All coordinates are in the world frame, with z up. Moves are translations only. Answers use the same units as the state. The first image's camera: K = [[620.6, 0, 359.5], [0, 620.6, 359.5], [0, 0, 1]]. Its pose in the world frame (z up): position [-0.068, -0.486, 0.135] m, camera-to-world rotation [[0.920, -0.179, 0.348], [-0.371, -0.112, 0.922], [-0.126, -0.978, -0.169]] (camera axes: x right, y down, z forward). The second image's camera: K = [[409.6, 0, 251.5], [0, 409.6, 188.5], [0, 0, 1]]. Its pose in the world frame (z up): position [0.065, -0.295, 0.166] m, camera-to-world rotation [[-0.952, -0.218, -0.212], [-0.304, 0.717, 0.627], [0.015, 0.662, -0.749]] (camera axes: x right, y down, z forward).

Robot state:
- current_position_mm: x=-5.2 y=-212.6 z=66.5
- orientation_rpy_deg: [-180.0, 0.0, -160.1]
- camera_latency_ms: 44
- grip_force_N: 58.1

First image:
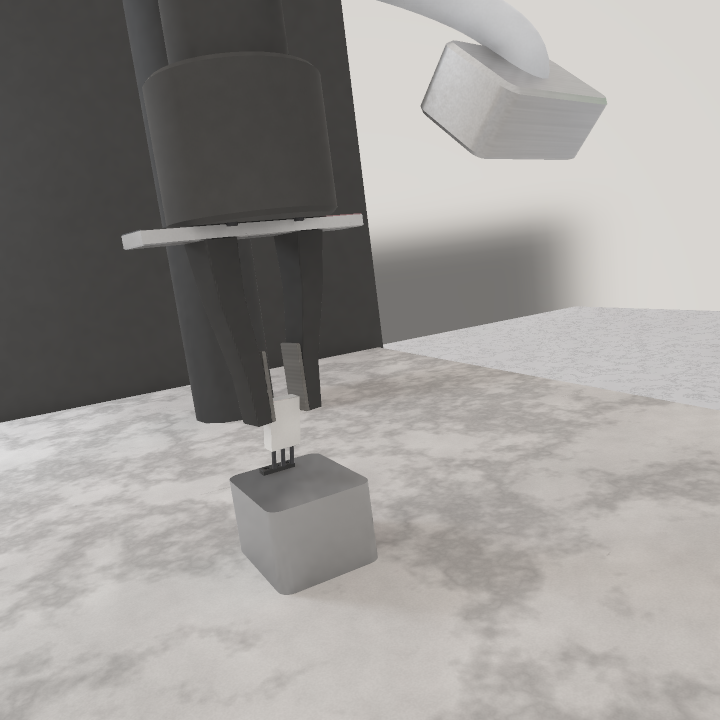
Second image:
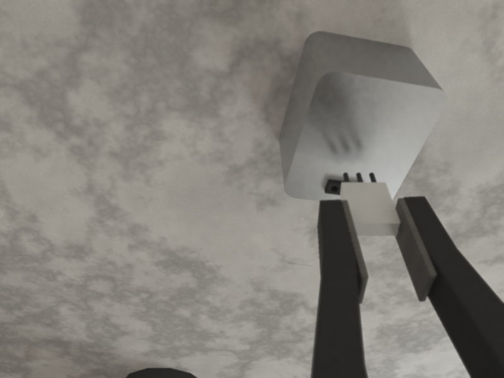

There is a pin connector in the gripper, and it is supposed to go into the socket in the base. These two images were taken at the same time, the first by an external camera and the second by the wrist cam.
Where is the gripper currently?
x=-5.2 y=-212.6 z=66.5

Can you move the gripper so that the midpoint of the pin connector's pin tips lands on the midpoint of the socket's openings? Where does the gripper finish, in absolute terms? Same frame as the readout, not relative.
x=-5.9 y=-201.2 z=63.8

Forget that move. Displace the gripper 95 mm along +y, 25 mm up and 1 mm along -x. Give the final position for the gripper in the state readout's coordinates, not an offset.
x=-6.2 y=-117.6 z=91.5
